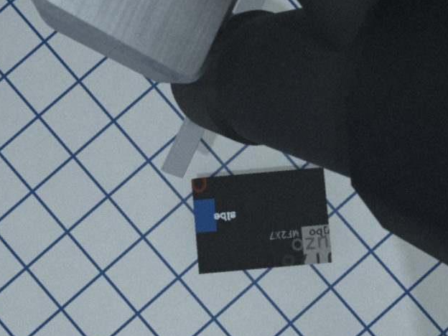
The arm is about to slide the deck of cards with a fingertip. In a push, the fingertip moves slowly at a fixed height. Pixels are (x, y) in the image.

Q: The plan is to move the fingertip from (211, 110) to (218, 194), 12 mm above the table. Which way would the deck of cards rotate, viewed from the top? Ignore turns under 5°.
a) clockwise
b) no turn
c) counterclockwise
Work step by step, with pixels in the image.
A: In the image, it goes mostly down.
The center of mass is at (261, 218).
The push's line passes left of the center of mass.
Pushing down, left of the center of mass, turns it counterclockwise.
Answer: c
